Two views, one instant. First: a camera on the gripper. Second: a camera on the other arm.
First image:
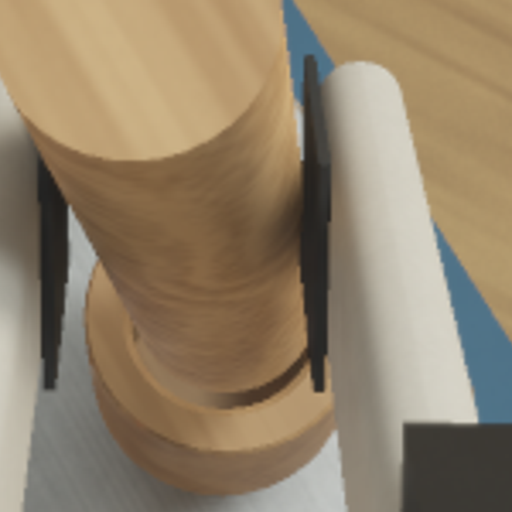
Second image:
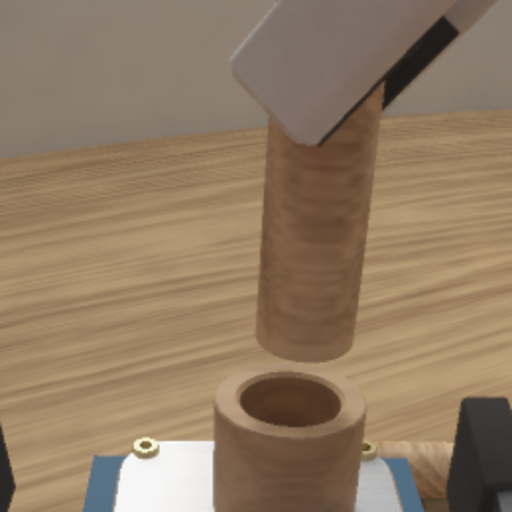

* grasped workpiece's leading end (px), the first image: (226, 301)
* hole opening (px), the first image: (224, 314)
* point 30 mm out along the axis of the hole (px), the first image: (230, 235)
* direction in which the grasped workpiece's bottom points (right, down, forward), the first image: [0.09, 0.25, 0.96]
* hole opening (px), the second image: (290, 397)
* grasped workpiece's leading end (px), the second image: (304, 336)
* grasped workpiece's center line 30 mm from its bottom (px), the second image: (318, 178)
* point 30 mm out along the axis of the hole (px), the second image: (300, 245)
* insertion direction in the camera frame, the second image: [-0.04, 0.88, 0.47]
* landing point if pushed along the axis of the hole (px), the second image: (299, 400)
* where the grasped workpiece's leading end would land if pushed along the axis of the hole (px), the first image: (223, 333)

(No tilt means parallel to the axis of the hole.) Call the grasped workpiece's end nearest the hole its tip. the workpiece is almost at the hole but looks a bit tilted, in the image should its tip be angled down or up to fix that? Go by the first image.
its tip should be angled down.

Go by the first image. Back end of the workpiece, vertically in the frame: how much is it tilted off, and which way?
3°, down

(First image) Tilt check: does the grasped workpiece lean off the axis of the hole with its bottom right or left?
right

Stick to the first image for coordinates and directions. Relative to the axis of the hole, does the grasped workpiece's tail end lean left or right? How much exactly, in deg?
left, 4°

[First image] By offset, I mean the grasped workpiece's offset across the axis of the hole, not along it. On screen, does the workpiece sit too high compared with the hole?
No

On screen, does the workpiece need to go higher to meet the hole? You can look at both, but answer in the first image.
Yes

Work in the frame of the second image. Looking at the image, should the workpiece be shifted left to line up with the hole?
Yes

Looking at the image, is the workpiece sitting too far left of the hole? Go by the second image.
No
